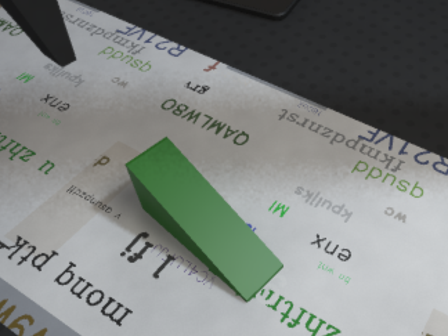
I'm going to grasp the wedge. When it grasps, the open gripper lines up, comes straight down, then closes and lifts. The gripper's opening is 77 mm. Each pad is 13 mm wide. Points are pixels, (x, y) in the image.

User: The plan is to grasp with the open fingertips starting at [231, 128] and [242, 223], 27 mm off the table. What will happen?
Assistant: The fingers miss it, and close on air.
